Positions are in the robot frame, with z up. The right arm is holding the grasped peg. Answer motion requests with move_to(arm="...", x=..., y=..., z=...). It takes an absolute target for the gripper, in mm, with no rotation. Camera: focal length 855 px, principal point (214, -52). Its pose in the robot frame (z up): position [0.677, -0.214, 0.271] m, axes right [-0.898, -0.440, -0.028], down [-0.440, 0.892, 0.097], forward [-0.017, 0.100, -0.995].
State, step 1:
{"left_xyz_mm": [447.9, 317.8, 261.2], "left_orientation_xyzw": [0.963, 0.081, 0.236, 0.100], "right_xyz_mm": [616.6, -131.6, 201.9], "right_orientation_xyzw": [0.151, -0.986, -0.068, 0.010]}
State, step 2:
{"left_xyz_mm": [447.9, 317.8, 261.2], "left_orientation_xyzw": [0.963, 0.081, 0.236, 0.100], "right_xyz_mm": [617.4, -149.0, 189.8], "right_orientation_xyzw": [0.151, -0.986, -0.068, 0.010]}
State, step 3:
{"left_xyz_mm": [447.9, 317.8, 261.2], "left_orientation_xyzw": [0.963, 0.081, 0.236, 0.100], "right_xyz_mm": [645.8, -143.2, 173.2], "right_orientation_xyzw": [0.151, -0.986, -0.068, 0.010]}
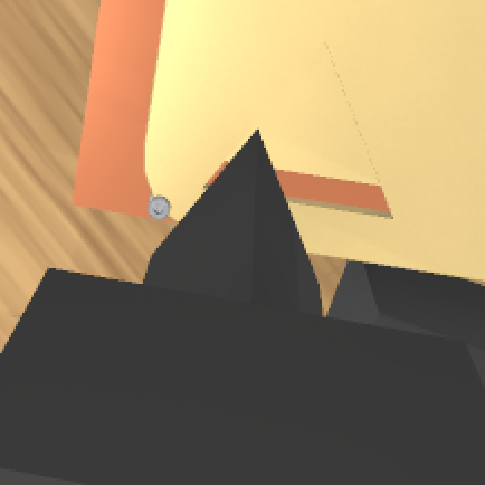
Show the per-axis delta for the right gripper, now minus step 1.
[29.2, -11.6, -28.7]
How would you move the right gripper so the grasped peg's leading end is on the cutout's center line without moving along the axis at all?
move_to(arm="right", x=639.3, y=-161.9, z=173.2)
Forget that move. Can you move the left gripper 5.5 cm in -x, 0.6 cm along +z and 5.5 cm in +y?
move_to(arm="left", x=392.9, y=372.8, z=267.2)
